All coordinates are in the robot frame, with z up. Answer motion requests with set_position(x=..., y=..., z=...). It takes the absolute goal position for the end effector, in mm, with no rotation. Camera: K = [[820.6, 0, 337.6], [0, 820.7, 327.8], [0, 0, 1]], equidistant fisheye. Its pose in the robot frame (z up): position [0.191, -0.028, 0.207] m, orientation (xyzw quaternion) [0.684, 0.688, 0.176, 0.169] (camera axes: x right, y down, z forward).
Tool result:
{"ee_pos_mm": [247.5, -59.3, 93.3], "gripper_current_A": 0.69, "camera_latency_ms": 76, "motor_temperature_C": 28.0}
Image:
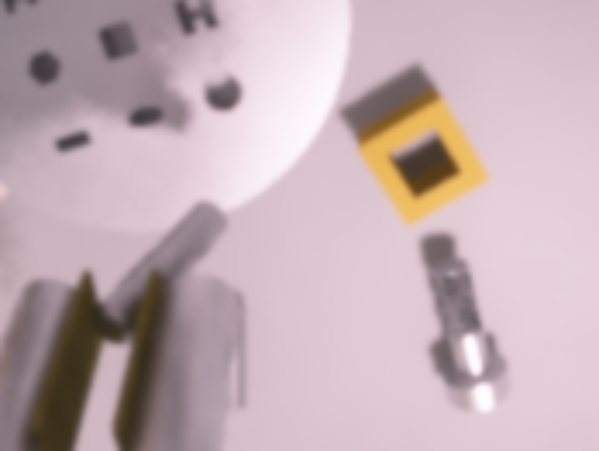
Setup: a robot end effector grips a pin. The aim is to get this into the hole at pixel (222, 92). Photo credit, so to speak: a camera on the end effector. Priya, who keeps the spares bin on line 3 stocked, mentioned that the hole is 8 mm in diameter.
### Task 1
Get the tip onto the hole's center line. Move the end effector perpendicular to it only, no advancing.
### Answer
set_position(x=230.8, y=-60.1, z=93.3)
